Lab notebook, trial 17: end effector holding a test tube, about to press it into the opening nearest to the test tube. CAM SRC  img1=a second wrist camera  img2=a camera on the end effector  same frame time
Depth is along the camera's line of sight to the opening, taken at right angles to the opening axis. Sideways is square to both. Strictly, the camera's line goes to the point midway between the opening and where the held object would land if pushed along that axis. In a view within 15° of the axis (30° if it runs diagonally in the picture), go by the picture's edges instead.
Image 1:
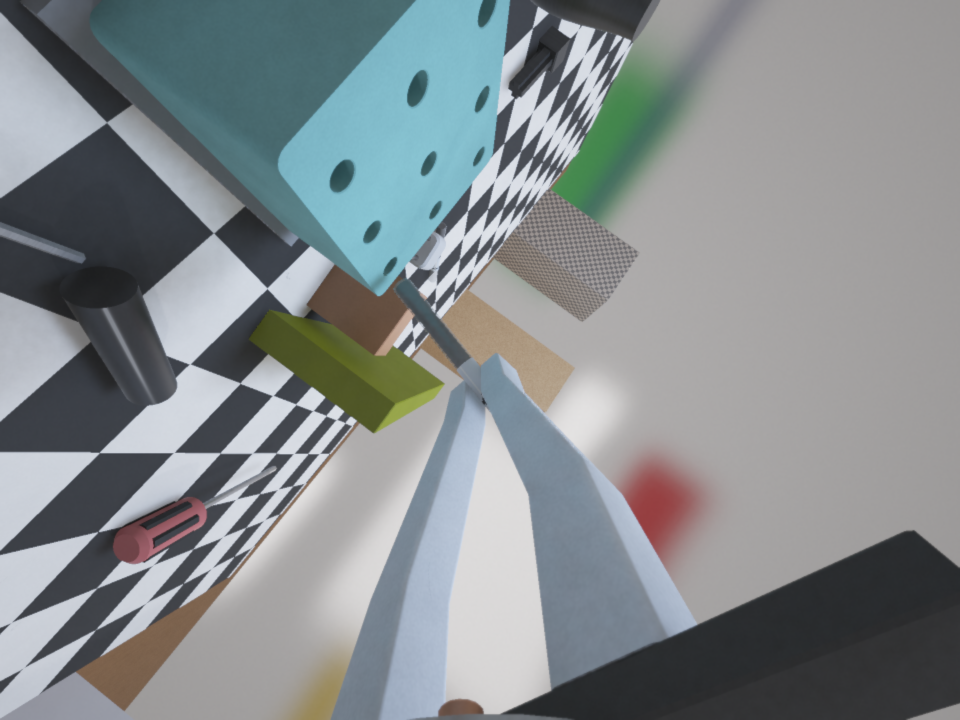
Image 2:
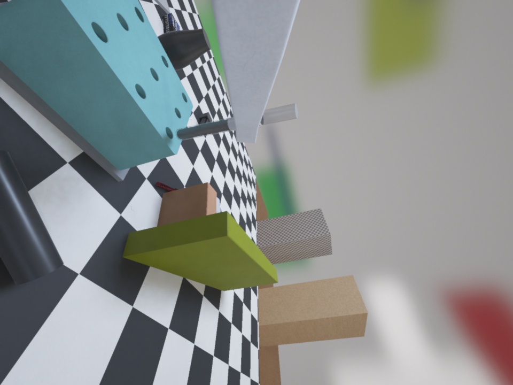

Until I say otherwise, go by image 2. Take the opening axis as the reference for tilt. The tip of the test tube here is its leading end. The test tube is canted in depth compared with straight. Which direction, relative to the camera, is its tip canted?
Away from the camera
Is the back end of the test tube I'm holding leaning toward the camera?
Yes.
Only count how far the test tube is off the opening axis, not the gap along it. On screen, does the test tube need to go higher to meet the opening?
Yes
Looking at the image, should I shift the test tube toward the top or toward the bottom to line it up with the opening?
Shift it toward the top of the image.
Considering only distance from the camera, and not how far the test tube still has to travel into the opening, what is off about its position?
It is too close to the camera
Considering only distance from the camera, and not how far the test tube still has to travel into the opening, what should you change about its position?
Move it farther from the camera
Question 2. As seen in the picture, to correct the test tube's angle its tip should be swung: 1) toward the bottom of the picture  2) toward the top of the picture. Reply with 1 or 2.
1
